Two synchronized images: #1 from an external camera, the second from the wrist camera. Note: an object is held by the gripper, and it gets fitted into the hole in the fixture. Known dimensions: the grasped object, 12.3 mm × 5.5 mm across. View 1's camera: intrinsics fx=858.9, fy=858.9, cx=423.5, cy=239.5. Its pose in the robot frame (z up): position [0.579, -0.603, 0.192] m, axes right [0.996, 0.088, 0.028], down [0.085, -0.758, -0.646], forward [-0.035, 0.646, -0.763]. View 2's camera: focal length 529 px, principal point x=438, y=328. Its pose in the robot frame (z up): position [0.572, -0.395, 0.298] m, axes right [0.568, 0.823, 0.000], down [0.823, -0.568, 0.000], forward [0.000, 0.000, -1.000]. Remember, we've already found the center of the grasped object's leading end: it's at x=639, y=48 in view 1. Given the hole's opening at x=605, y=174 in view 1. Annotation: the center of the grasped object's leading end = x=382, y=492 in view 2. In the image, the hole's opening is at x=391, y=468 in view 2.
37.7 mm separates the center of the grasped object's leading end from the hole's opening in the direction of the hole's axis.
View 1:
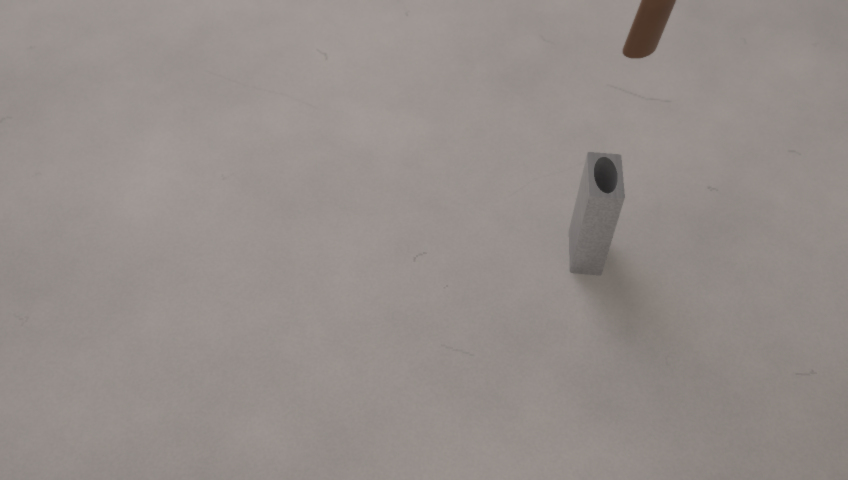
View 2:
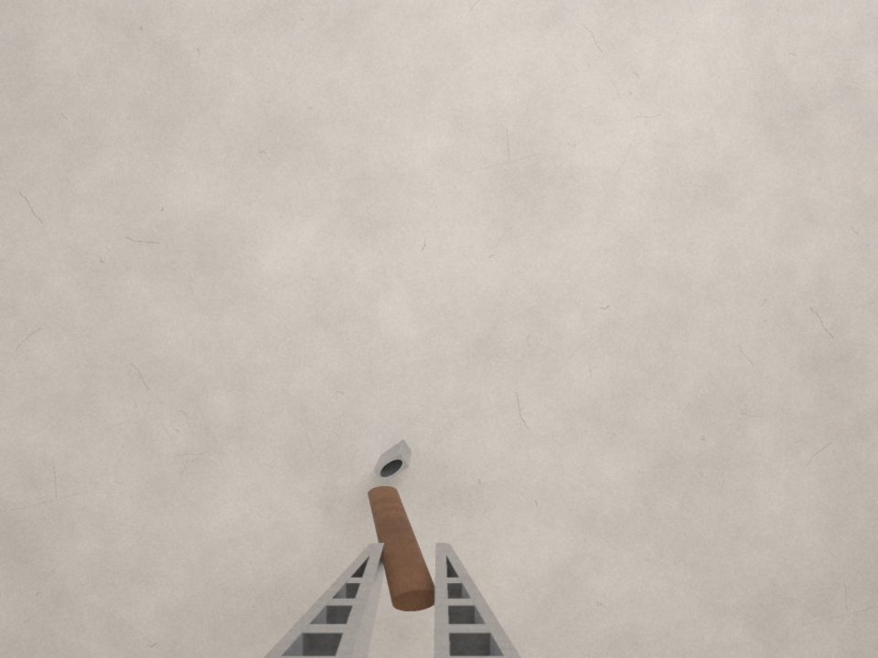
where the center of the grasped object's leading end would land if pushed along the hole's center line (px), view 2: x=391, y=468
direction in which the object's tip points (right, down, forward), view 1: [-0.19, 0.73, 0.65]

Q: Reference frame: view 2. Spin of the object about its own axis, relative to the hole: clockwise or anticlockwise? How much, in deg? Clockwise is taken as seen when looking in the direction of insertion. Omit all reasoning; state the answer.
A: clockwise, 35 deg
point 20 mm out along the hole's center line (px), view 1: x=622, y=112

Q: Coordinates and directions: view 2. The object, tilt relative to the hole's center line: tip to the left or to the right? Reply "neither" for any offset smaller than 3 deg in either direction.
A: left
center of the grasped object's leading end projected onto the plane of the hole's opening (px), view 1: x=605, y=174
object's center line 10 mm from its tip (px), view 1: x=657, y=4
